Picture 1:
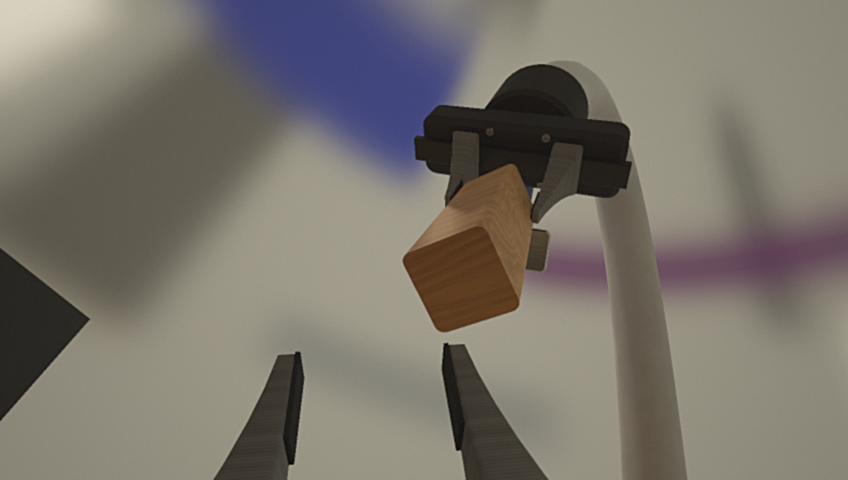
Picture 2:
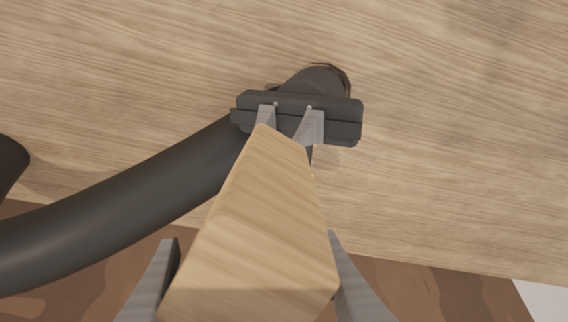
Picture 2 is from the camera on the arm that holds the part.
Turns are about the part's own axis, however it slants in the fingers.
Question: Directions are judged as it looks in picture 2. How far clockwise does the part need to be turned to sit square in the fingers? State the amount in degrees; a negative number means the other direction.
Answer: -30
